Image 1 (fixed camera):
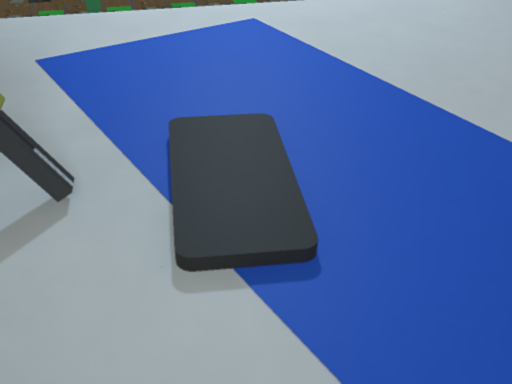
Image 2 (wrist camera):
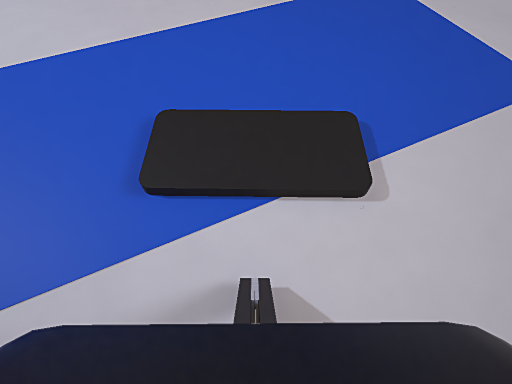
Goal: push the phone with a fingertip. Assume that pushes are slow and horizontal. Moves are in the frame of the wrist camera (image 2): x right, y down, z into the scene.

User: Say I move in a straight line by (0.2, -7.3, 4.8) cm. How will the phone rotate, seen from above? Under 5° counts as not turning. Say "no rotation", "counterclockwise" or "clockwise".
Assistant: no rotation

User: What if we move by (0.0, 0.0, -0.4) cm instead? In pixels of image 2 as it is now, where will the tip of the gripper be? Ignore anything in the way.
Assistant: (254, 290)
